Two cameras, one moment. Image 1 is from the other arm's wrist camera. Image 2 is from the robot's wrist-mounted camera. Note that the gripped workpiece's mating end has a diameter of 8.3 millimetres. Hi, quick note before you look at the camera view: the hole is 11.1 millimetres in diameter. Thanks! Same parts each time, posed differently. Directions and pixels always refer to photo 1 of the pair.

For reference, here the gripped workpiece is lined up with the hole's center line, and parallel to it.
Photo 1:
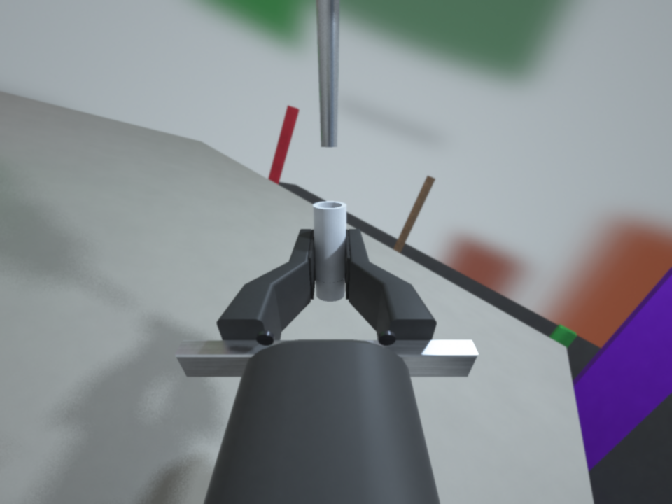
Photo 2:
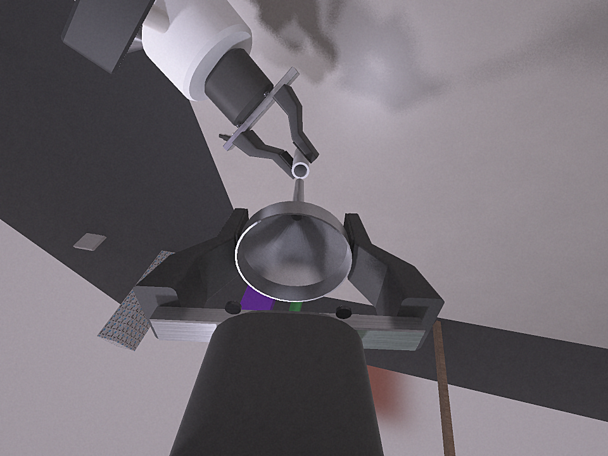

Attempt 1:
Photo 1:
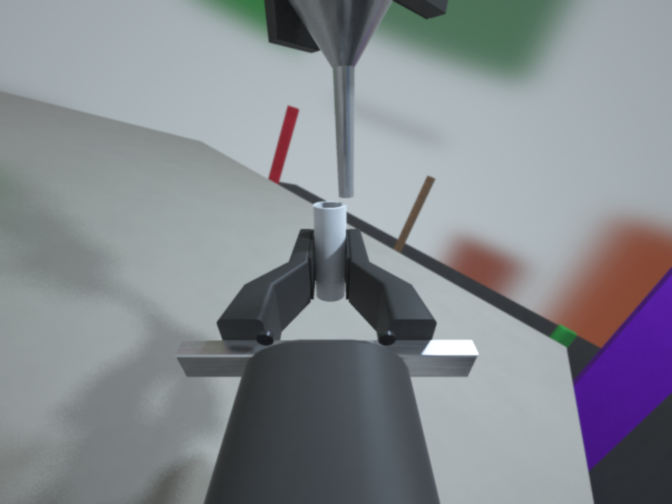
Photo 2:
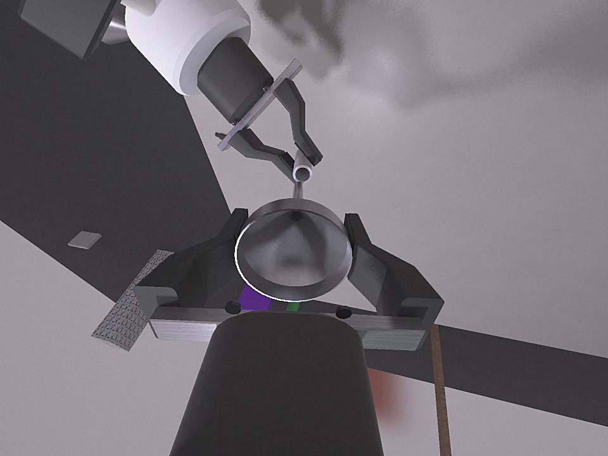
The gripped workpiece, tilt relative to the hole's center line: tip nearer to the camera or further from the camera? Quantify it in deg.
further, 1°

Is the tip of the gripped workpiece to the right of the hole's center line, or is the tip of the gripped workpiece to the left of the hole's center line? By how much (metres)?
right, 0.007 m

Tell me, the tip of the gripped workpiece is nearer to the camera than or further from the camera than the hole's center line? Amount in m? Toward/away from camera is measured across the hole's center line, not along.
further, 0.003 m
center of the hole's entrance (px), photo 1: [329, 204]
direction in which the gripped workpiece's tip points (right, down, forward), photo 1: [0.04, 0.91, 0.41]

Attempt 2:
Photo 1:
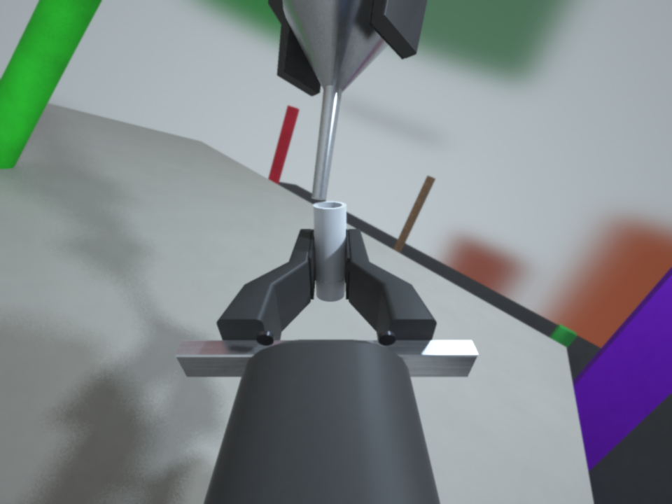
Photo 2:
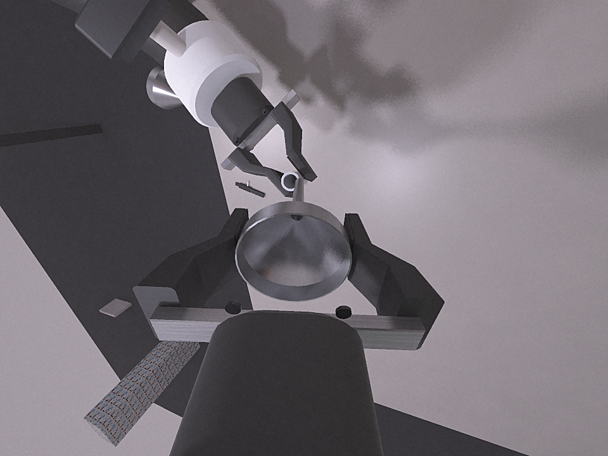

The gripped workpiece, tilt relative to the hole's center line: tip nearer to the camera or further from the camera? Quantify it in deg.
nearer, 20°

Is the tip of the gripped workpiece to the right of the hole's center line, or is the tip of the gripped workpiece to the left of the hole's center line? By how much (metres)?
left, 0.005 m

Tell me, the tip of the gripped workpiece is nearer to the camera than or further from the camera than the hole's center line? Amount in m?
further, 0.006 m
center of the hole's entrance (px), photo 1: [329, 204]
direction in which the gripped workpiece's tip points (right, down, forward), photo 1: [-0.13, 0.99, 0.05]

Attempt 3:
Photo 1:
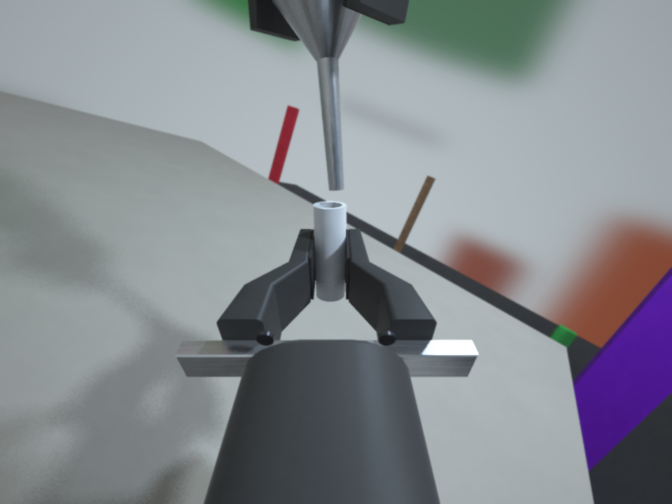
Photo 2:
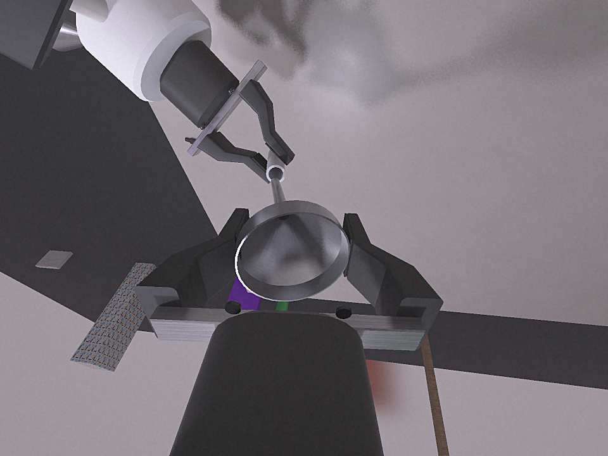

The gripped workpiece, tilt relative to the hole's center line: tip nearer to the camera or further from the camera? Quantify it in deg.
nearer, 4°

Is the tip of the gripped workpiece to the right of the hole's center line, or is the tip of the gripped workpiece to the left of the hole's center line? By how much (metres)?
right, 0.003 m

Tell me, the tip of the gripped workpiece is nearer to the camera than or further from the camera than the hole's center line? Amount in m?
further, 0.002 m
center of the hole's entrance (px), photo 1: [329, 204]
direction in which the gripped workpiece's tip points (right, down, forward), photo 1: [0.07, 0.95, 0.32]
